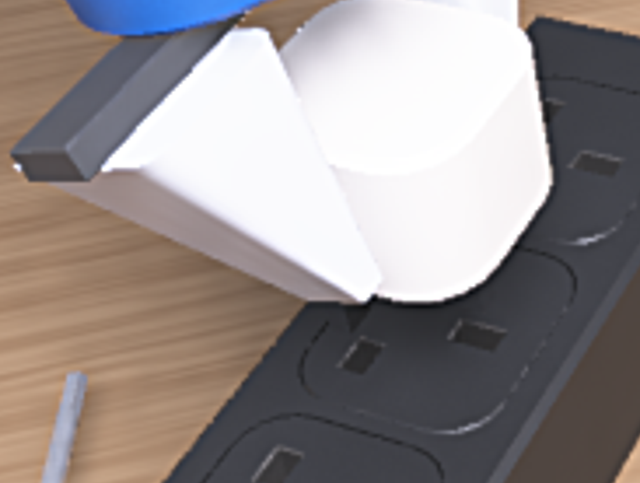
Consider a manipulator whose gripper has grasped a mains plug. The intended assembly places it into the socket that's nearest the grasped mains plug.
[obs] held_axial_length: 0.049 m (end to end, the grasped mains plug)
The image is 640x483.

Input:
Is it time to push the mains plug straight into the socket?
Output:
Yes. It's lined up and straight, so push it straight in.
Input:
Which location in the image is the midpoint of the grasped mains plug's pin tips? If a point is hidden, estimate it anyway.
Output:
(431, 291)
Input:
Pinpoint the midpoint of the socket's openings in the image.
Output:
(440, 325)
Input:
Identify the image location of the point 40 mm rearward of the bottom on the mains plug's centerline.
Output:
(391, 114)
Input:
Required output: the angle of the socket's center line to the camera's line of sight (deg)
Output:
45°
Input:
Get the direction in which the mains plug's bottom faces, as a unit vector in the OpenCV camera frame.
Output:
[0.06, 0.79, 0.62]
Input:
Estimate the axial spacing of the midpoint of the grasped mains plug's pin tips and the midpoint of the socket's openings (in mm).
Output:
8 mm
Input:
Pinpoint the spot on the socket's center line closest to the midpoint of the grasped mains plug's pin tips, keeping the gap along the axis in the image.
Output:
(432, 291)
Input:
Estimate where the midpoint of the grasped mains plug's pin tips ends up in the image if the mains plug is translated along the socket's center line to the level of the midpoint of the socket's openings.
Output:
(439, 324)
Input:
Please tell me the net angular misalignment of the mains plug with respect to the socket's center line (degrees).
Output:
0°
